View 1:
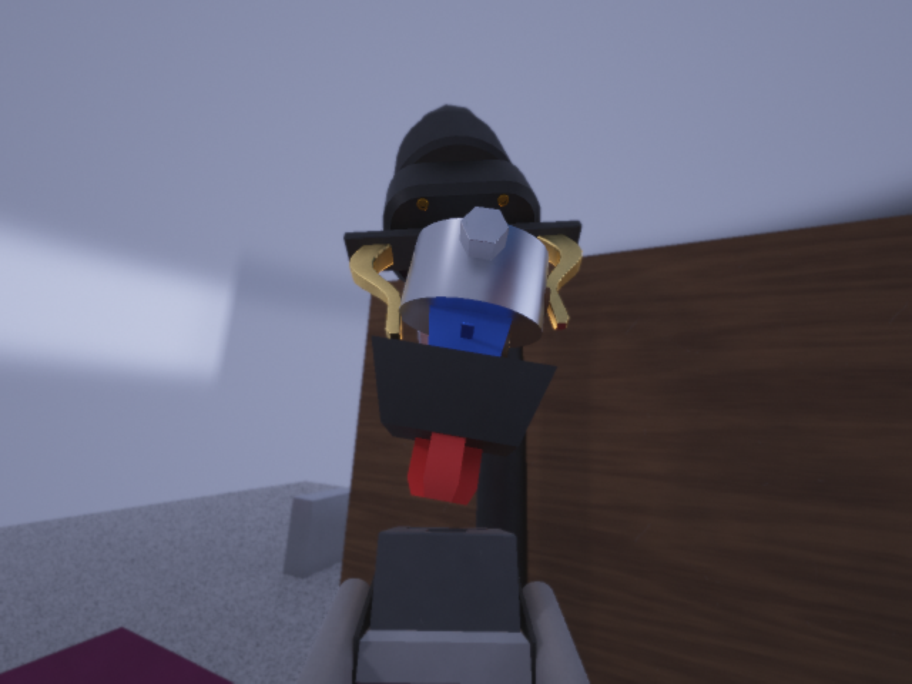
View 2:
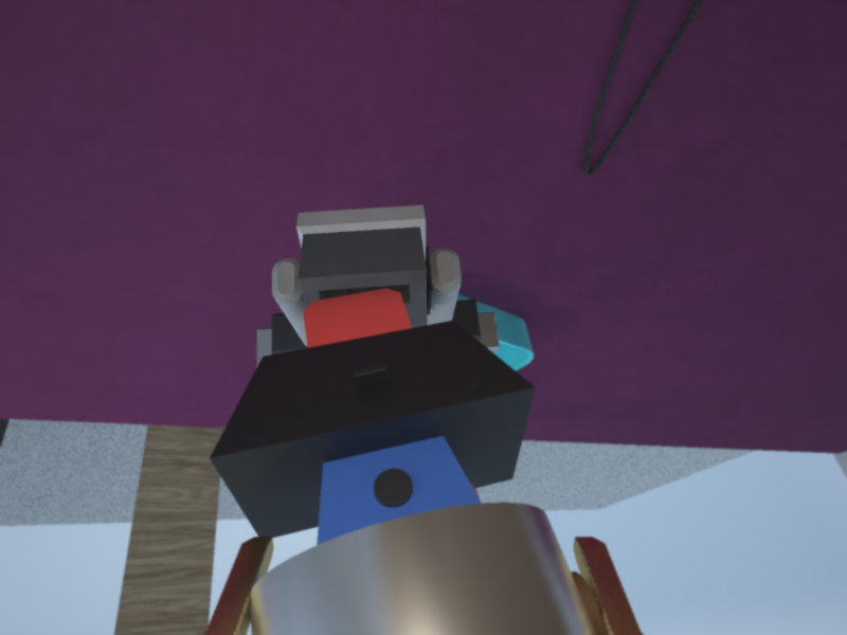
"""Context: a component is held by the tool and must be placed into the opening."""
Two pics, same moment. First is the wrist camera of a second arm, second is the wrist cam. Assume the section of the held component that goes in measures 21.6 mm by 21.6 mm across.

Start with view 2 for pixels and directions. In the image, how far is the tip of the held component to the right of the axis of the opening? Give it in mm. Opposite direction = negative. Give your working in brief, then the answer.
Tip at [354, 319], opening at [368, 319]
Gap along the axis ≈ 7.3 mm
Pushed straight in, it lands at [354, 298]
Its miss has a component of 13.8 px to the left
Scale that way ≈ 3.96 px/mm
Offset = 13.8 / 3.96 = 3.5 mm
=> -3.5
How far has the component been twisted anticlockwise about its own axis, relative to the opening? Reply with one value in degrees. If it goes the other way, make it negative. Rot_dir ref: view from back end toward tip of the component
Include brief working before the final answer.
Across its tip, its midline runs from [318, 326] to [388, 313]
Matched to the opening, that would run from [318, 326] to [388, 313]
So it's rolled about 0°
=> 0
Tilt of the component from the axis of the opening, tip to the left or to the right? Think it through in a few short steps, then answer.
Tip at [354, 319]
50 mm back along its center line: [398, 521]
If it were straight, that would be at [354, 526]
The difference has a component of 44.3 px to the right
At about 5.76 px/mm, that's 44.3 / 5.76 = 7.7 mm
Its back end leans asin(7.7 / 50) = 9° that way, so its tip points to the left
=> left
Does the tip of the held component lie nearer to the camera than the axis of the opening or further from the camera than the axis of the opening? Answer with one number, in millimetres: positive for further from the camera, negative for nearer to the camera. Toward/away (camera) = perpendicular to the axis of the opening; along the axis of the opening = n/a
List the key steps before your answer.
View 2: tip at [354, 319], opening at [368, 319]
View 1: tip at [438, 500], opening at [447, 529]
Let g be the gap along the axis, d the offset away from view 2's camera, and s the offset to the right in view 2
s ≈ -3.5 mm
In view 2 it looks 0.0 mm out along the axis: 0.72 g + 0.7 d + 0.01 s = 0.0
In view 1 it looks 7.6 mm out along the axis: 1.0 g - 0.04 d = 7.6
Solving: g = 7.3 mm, d = -7.5 mm
=> -7.5
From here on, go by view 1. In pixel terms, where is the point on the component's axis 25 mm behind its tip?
[453, 414]
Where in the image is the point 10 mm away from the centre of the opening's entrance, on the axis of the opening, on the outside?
[448, 488]
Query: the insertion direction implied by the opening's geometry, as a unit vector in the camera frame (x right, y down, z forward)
[-0.02, 0.91, -0.41]
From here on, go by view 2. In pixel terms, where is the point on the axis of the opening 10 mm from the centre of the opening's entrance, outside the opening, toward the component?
[369, 348]
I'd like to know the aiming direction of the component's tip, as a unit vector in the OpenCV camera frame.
[-0.24, -0.71, 0.67]
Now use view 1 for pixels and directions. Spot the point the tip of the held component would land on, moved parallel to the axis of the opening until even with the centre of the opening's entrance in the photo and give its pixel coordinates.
[437, 528]
